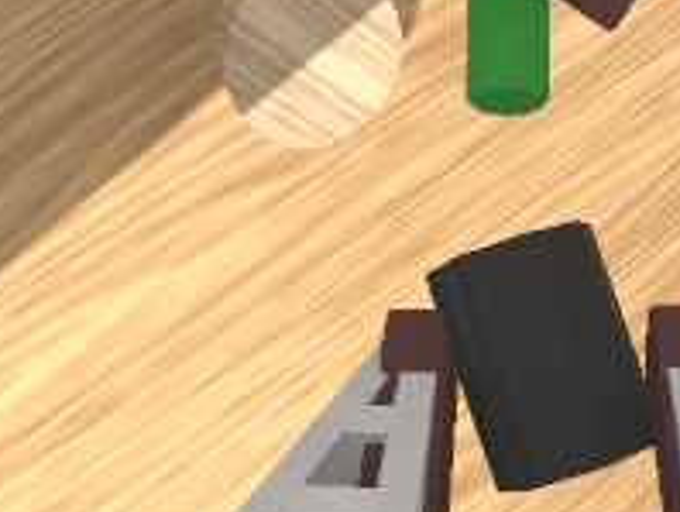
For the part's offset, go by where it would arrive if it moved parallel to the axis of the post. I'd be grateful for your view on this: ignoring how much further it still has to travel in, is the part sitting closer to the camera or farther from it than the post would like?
farther
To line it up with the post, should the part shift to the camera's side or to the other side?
the camera's side
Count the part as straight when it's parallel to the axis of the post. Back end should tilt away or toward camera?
toward
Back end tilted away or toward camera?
away
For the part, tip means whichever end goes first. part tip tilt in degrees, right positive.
-18.0
